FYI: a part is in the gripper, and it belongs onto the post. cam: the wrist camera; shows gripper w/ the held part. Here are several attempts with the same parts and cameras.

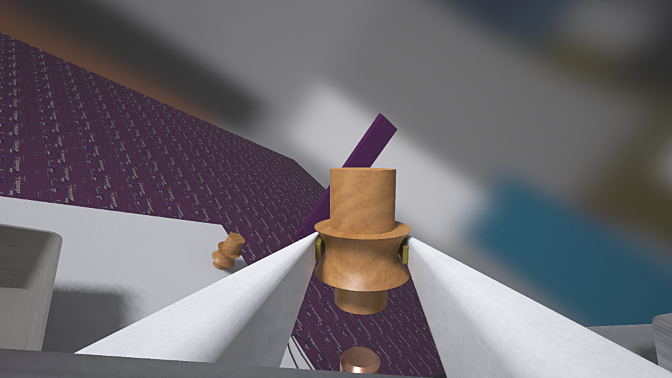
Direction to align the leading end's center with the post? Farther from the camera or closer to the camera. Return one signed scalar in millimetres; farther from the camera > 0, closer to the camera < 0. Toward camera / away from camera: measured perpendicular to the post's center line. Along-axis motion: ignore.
0.0

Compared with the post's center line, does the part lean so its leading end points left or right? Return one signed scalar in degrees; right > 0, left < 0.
0.0

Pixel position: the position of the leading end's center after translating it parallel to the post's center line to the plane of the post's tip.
(360, 356)

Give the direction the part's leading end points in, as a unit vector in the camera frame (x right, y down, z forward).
[-0.01, 0.99, 0.10]

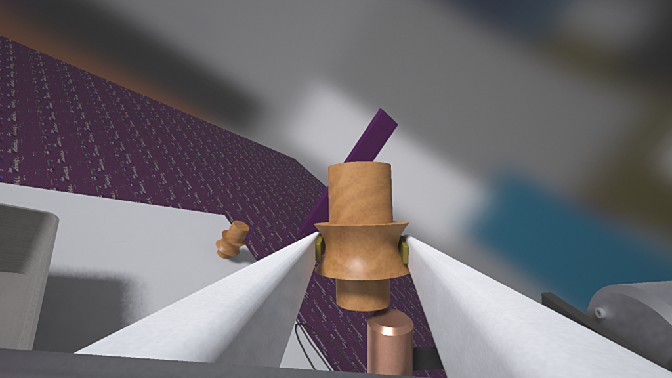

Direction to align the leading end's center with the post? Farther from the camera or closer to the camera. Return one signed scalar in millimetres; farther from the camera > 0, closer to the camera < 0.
-7.3

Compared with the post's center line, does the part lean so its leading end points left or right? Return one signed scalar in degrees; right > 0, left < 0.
1.9

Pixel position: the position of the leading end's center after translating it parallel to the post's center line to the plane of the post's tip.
(363, 307)

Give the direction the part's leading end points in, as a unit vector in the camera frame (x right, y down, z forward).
[0.02, 1.00, -0.07]

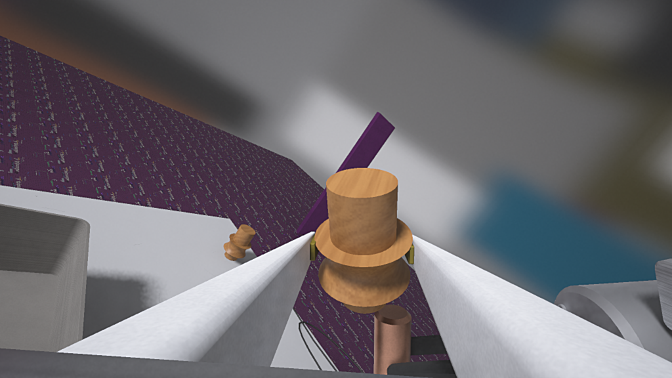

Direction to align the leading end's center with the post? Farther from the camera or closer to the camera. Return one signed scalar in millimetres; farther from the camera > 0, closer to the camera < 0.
9.7

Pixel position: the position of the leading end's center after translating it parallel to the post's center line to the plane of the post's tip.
(363, 319)

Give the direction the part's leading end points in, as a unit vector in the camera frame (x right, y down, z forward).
[0.06, 0.90, 0.43]
